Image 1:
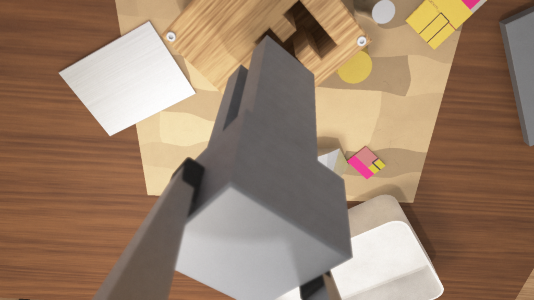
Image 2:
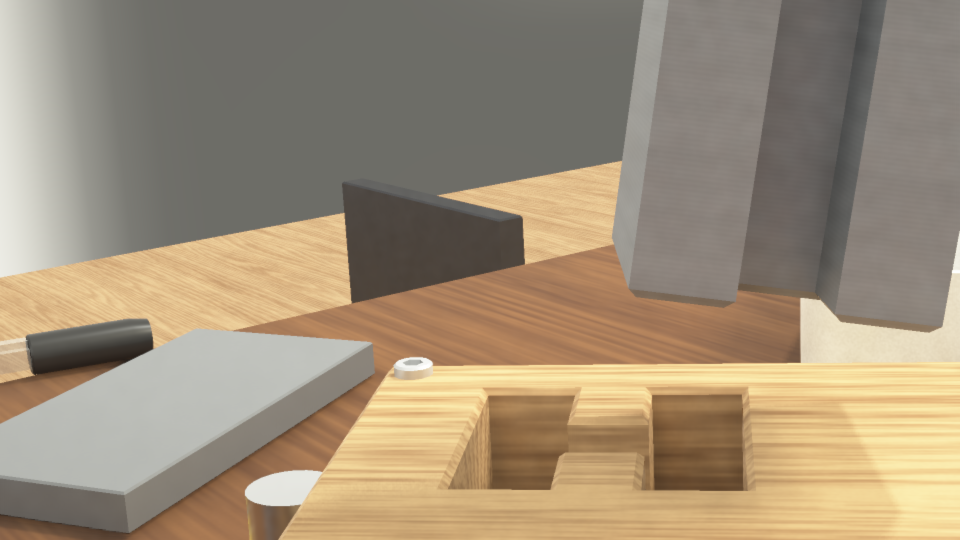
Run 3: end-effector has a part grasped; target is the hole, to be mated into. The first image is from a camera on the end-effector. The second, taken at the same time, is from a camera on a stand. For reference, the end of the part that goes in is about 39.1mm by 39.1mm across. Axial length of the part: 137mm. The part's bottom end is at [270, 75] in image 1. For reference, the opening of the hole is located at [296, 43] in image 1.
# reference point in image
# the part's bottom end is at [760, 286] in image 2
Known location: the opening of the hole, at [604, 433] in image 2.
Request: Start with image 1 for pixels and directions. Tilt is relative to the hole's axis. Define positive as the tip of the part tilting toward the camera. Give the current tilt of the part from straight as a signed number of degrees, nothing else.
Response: 9
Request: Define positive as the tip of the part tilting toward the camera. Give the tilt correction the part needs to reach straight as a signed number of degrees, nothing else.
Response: -9
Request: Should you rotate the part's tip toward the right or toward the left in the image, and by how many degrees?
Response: Toward the left, 5°
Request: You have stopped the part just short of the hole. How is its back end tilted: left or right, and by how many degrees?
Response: Left, 5°
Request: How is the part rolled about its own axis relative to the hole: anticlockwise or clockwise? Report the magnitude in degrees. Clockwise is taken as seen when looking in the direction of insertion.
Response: anticlockwise, 6 degrees
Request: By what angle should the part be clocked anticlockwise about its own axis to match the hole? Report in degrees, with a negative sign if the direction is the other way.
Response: -6
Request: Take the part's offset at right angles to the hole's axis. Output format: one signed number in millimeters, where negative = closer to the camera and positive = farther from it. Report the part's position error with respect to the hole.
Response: 12.6
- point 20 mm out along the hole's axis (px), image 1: [297, 52]
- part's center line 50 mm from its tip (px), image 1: [264, 120]
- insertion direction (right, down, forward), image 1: [0.01, -0.50, 0.86]
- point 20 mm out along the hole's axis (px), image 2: [599, 299]
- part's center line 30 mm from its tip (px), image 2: [794, 67]
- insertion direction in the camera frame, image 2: [0.06, 0.97, 0.24]
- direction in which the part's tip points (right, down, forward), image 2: [-0.12, 0.98, 0.19]
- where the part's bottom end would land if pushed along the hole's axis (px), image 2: [761, 436]
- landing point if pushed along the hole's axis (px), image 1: [271, 64]
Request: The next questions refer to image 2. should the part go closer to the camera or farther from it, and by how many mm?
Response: farther from the camera, 1.5 mm
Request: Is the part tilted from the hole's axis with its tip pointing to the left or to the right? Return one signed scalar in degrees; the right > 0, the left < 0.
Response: -9
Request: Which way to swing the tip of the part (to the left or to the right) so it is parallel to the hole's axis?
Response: right
